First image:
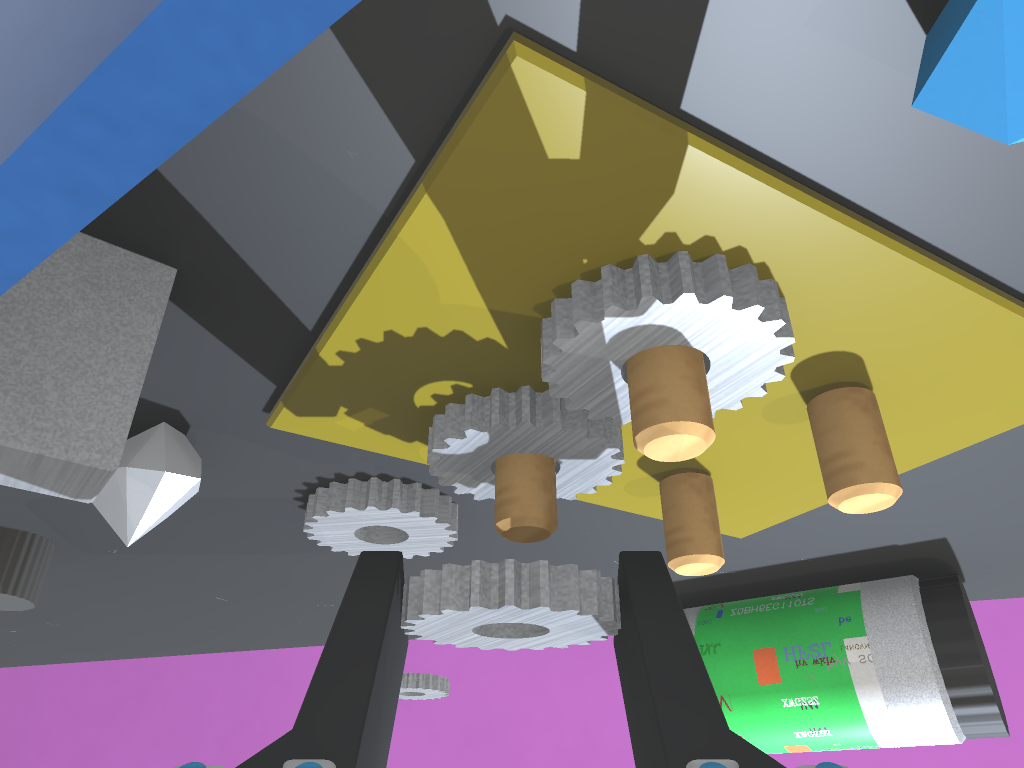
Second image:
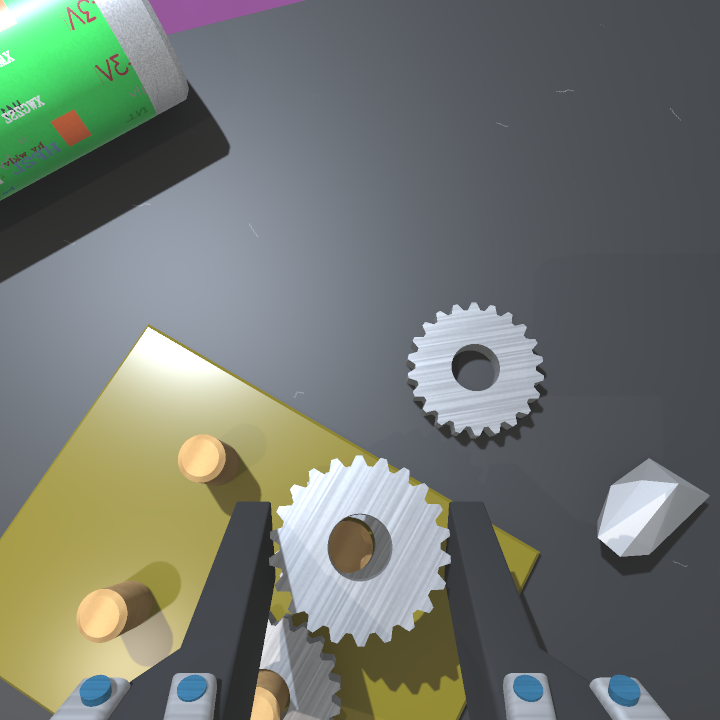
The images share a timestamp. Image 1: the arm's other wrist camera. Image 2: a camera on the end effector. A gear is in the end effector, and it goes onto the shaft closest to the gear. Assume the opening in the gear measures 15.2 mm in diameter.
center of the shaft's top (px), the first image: (525, 534)
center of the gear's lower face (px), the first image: (511, 589)
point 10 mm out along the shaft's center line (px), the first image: (526, 582)
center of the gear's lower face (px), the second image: (359, 546)
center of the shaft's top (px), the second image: (348, 547)
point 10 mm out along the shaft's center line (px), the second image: (347, 549)
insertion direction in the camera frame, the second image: [0.00, 0.24, 0.97]
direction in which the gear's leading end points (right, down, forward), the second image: [-0.01, 0.27, 0.96]
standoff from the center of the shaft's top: 11.1 mm
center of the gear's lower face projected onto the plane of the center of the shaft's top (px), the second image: (359, 544)
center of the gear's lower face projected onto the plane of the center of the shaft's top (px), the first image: (511, 536)
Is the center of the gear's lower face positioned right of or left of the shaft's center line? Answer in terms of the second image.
right
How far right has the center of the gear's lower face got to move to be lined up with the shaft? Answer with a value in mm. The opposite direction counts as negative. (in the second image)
-3.0
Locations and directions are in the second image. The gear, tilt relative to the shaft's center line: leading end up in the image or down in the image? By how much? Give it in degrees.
down, 2°
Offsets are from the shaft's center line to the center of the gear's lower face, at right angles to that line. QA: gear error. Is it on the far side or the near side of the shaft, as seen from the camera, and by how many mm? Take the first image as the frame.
Far side, 0.8 mm
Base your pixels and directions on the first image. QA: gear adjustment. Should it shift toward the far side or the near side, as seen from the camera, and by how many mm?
Near side, 0.8 mm
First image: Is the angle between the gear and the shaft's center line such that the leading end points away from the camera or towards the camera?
towards
